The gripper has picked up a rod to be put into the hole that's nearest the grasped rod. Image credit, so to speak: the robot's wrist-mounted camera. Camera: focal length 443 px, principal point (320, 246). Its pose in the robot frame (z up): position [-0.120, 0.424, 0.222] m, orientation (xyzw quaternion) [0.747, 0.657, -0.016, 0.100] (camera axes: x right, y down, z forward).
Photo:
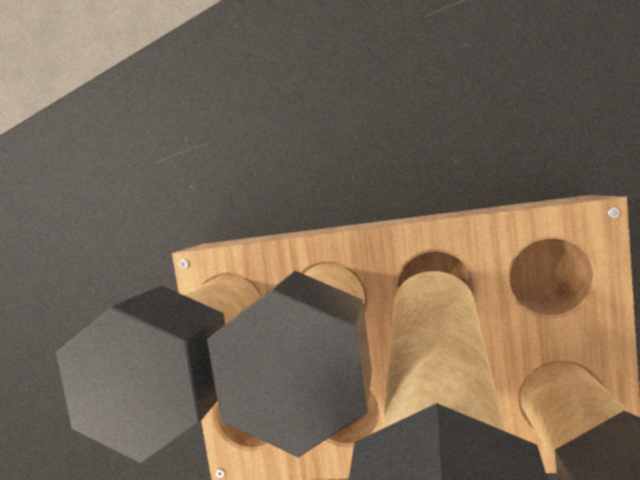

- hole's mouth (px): (435, 289)
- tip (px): (433, 306)
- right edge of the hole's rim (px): (474, 290)
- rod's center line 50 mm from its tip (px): (439, 393)
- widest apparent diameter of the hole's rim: 77 px
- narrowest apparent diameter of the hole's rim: 73 px
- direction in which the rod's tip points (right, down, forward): [0.19, -0.39, 0.90]
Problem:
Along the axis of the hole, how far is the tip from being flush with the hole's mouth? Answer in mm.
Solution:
Can't tell exactly when looking along the axis: about 0 to 17 mm. A side view would help.
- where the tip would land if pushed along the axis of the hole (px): (430, 299)
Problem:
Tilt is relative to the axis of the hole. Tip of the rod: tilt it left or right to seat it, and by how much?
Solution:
Left by 3°
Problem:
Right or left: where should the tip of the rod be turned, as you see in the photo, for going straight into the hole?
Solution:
left
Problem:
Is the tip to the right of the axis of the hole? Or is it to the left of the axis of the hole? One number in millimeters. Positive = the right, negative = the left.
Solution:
-1.7
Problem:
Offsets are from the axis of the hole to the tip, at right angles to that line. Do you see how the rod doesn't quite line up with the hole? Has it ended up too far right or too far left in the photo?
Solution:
It's ended up too far left.
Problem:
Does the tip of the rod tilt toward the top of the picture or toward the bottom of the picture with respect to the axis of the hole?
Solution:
up
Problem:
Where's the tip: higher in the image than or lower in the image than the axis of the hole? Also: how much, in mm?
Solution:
lower, 4.4 mm
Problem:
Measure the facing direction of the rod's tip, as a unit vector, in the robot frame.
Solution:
[-0.26, 0.08, -0.96]
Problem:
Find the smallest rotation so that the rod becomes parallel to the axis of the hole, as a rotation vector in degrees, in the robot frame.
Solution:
[-5, -15, 0]
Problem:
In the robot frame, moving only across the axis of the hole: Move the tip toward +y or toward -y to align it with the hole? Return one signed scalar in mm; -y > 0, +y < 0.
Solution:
-2.3
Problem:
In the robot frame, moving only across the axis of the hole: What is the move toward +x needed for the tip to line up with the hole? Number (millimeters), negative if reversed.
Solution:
-4.1
